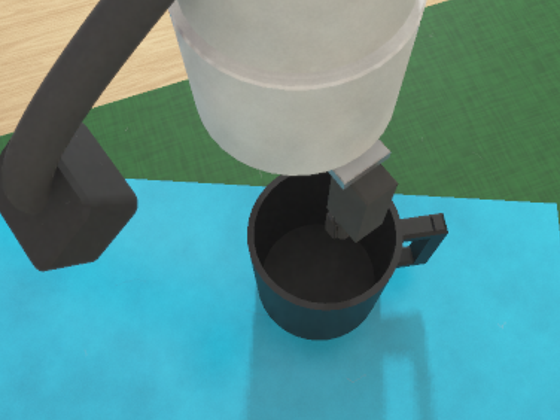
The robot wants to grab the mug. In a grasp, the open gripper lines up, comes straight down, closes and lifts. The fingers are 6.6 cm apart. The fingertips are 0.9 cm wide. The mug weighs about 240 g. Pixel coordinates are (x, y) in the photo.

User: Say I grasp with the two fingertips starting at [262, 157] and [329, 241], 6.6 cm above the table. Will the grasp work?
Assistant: Yes
